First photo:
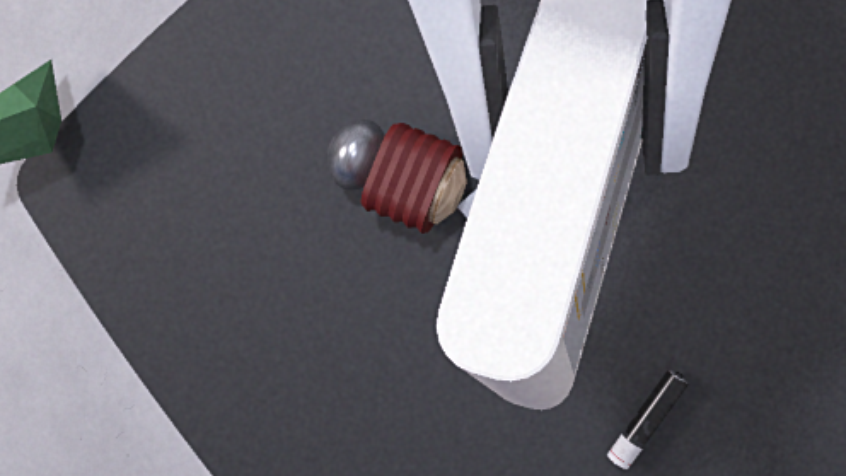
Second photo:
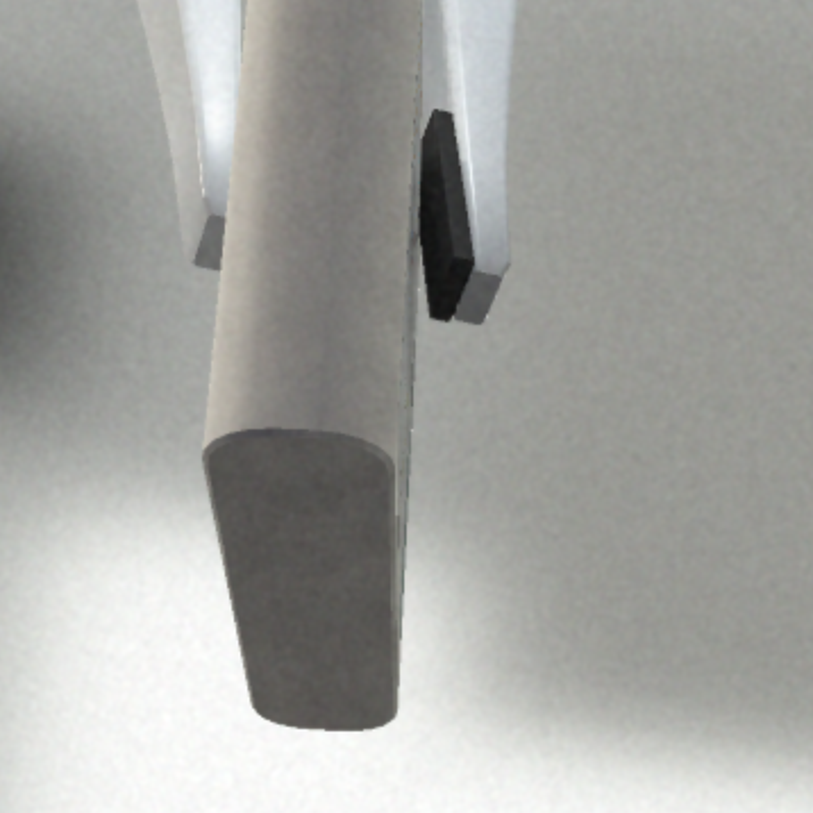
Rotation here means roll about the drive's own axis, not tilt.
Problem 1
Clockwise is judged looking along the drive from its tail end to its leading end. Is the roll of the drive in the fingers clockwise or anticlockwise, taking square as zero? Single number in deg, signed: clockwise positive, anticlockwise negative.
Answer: 18.0
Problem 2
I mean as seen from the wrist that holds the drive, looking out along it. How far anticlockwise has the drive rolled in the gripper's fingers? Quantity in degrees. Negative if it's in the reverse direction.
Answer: -18.0
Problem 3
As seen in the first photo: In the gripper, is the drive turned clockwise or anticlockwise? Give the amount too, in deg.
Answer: clockwise, 18.0°
